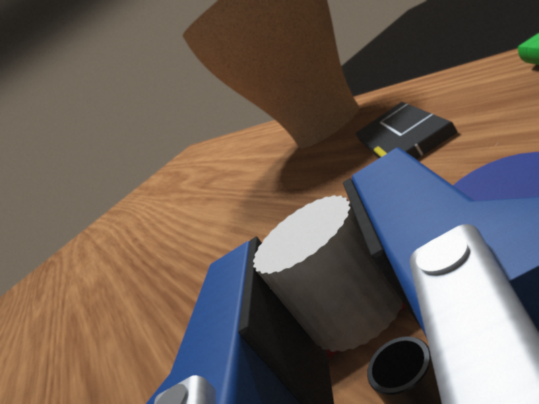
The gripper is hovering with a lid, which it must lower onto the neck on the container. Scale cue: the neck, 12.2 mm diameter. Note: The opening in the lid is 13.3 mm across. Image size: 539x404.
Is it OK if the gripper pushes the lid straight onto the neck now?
Yes. It's lined up and straight, so guide it straight on.

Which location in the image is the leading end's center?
(356, 307)

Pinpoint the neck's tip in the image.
(397, 363)

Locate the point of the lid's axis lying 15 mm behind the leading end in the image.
(306, 240)

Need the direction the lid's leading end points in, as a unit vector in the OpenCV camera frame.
[0.58, 0.76, 0.29]

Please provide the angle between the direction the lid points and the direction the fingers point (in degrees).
90°

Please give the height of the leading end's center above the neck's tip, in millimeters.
14 mm

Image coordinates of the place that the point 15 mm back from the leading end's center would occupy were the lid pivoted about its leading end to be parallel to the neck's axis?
(306, 240)

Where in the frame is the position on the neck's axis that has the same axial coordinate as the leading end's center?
(356, 308)

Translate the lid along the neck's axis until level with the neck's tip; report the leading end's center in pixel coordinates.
(397, 363)
